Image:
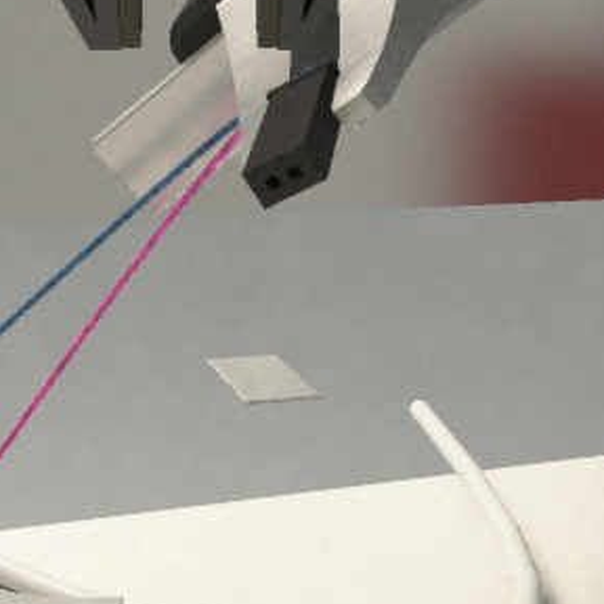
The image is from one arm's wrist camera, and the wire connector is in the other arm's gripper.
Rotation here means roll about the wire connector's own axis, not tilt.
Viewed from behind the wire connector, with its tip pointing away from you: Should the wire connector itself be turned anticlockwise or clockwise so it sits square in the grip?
clockwise
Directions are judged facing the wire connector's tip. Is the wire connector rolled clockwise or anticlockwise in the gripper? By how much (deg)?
10° clockwise
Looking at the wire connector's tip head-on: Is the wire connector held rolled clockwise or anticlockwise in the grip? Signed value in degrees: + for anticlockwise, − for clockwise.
-10
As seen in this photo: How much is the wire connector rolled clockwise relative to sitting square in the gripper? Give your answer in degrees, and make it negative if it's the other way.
+10
